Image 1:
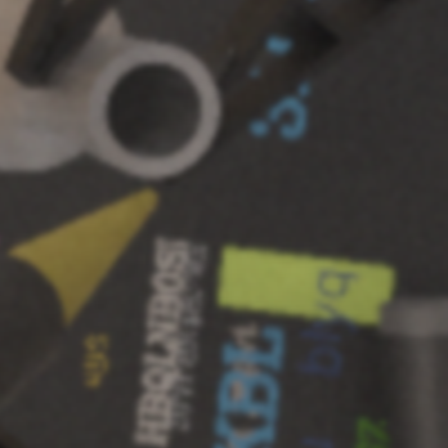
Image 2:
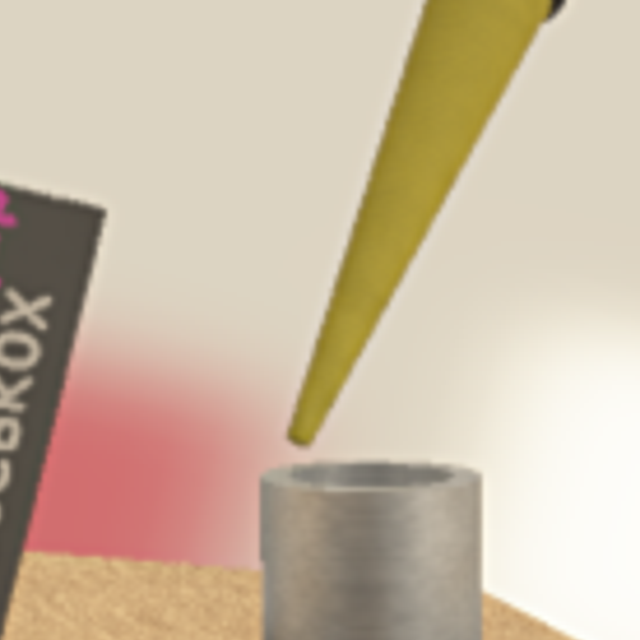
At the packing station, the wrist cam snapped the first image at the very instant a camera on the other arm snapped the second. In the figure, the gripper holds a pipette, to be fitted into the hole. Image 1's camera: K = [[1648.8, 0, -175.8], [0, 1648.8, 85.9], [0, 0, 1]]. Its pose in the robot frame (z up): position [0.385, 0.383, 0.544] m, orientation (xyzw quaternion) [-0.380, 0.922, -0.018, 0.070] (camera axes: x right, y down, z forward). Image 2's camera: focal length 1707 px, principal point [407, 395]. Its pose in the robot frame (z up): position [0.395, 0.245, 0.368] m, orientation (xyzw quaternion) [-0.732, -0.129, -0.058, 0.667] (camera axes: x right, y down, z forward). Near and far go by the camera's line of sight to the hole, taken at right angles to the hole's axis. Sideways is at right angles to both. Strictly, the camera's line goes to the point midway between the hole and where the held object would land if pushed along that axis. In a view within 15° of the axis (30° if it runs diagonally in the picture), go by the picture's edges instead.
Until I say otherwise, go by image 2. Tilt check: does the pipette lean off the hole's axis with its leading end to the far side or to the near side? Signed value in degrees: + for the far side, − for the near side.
-26

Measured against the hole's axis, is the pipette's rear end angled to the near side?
No

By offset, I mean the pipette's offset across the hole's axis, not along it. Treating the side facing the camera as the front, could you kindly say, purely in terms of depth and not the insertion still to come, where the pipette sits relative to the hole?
Behind it

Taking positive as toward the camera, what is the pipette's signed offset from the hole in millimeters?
-8.6 mm

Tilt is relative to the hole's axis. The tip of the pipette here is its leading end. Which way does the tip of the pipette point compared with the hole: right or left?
Left
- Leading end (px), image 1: [149, 198]
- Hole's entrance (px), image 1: [154, 110]
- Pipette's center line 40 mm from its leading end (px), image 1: [20, 302]
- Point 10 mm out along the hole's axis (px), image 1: [179, 119]
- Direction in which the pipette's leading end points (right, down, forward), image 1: [0.47, -0.19, 0.86]
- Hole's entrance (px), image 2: [371, 474]
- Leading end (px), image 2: [297, 442]
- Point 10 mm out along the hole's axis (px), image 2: [371, 331]
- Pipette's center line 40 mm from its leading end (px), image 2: [480, 16]
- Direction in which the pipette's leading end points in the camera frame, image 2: [-0.35, 0.87, -0.35]
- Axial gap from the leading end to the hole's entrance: 1.3 mm
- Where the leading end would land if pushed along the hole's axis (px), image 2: [298, 458]
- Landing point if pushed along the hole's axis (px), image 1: [146, 196]

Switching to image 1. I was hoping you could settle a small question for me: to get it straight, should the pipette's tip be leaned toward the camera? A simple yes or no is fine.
Yes

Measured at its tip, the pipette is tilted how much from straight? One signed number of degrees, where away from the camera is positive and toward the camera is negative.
+28°
